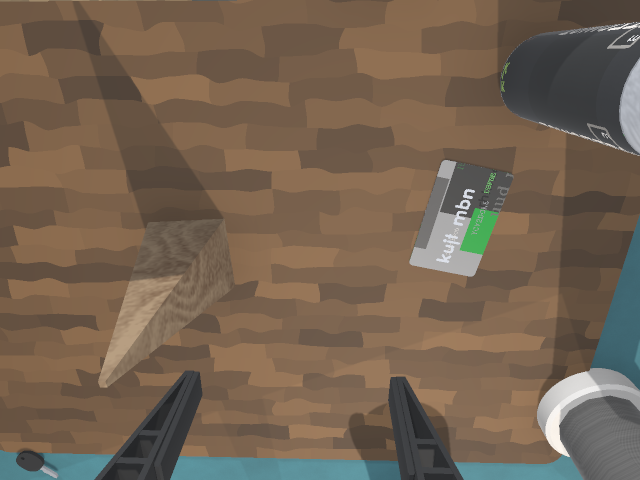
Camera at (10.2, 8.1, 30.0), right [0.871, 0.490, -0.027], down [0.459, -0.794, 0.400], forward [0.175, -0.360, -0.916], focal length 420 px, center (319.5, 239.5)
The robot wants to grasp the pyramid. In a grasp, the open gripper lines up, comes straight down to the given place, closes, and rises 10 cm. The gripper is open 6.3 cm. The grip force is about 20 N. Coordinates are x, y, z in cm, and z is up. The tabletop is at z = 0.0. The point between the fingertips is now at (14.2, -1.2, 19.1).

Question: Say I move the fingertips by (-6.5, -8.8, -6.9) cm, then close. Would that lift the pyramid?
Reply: Yes
